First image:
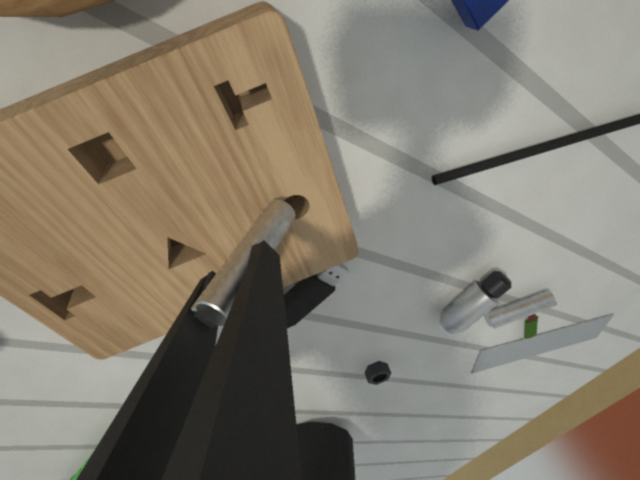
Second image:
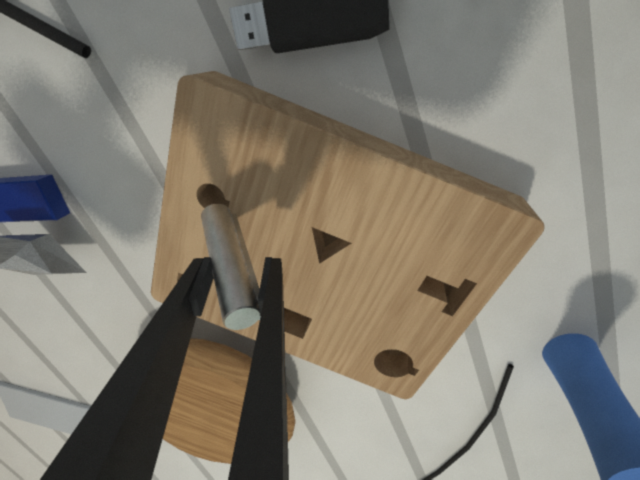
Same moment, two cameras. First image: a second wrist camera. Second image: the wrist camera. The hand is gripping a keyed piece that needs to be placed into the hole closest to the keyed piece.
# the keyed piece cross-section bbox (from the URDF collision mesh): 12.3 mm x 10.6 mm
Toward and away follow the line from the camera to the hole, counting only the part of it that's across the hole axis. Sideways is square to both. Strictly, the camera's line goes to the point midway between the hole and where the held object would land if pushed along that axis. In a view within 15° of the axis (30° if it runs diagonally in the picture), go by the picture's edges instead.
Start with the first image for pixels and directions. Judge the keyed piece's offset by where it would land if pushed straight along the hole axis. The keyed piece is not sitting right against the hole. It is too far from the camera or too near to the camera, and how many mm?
Too near to the camera, by 3.1 mm.
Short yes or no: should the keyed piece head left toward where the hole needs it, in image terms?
No
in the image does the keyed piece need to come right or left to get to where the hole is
right
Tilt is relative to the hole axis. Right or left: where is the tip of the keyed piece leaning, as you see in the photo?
right
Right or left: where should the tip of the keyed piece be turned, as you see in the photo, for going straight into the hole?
left
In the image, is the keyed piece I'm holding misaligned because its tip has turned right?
Yes
